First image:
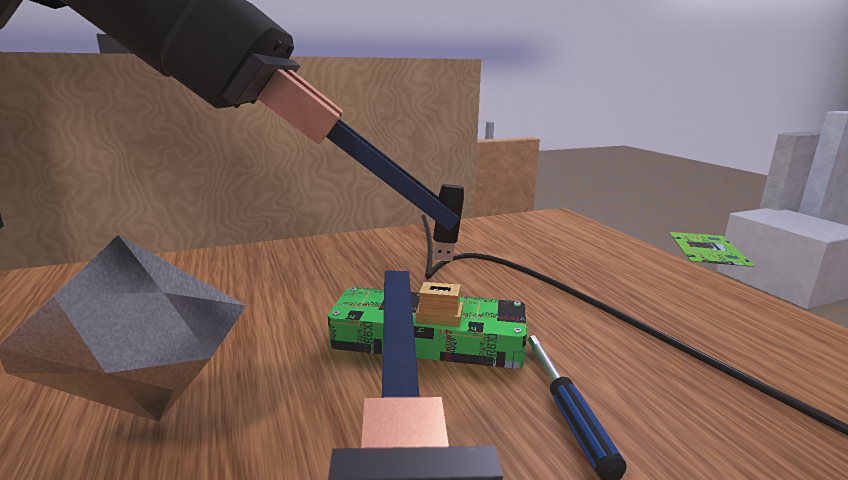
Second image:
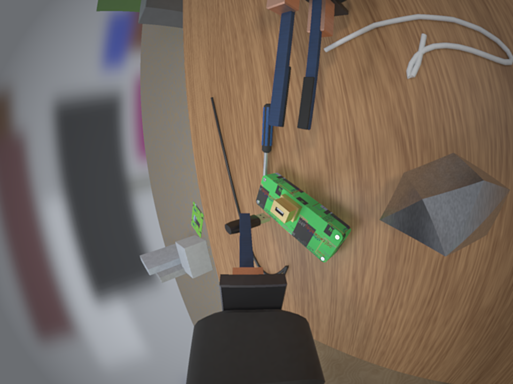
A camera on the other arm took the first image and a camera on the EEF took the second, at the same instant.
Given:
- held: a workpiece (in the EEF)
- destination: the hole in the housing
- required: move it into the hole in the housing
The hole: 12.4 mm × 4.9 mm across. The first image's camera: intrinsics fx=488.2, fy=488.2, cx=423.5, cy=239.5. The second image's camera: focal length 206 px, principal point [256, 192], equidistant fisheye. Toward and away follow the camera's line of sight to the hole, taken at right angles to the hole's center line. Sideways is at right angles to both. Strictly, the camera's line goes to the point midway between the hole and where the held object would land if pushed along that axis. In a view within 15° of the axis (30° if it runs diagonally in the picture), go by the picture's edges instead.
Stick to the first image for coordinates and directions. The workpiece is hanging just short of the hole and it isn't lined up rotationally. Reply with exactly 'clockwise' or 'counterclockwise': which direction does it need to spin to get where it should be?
clockwise
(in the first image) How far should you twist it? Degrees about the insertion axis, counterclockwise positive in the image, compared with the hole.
-15
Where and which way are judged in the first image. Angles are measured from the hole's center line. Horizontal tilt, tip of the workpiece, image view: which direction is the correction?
Right
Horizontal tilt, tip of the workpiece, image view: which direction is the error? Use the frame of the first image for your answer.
Left
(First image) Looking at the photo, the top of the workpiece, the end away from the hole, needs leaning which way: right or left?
left
